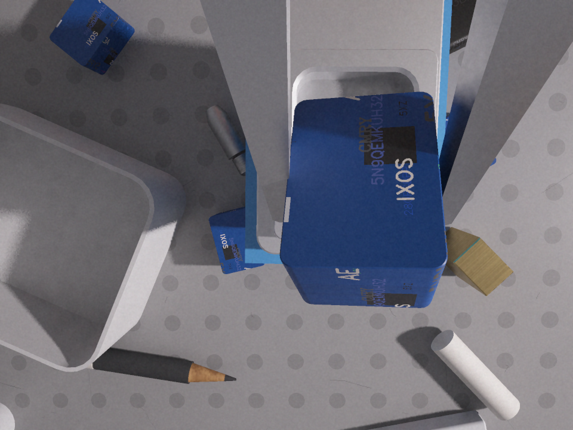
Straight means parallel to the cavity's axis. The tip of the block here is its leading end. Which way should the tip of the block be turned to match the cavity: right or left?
Left

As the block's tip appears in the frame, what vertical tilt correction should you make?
Tip tilted up

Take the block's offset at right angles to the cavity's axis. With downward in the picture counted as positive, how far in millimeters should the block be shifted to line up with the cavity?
-20.3 mm

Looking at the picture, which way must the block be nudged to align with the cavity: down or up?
Up
